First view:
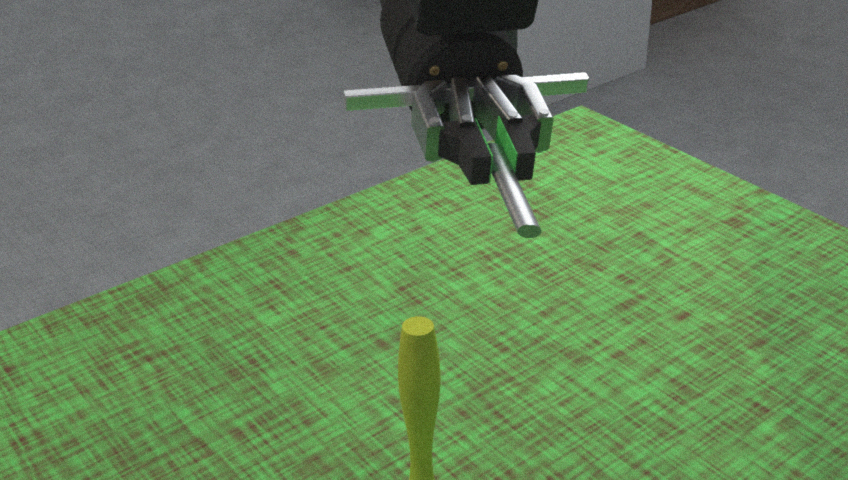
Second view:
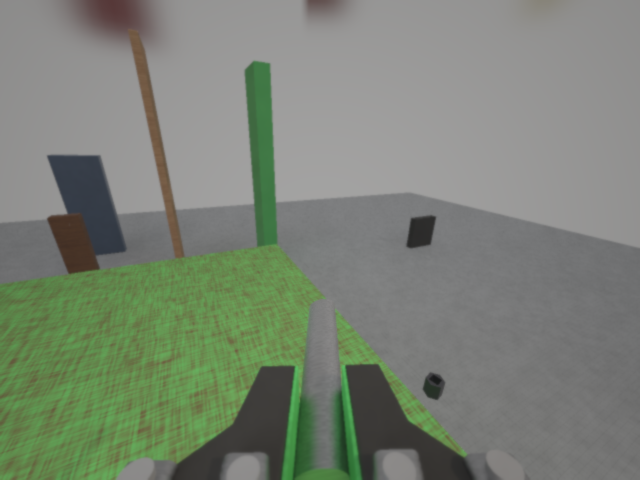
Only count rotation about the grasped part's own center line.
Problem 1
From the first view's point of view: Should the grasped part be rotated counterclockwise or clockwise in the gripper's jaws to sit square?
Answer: counterclockwise
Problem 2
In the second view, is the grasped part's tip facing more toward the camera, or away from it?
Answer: away
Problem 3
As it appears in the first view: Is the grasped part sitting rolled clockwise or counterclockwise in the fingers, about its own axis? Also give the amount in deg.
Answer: clockwise, 15°
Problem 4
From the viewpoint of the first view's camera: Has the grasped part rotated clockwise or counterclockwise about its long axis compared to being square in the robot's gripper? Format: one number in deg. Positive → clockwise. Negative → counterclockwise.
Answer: 15
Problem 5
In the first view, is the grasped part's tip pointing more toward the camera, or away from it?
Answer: toward
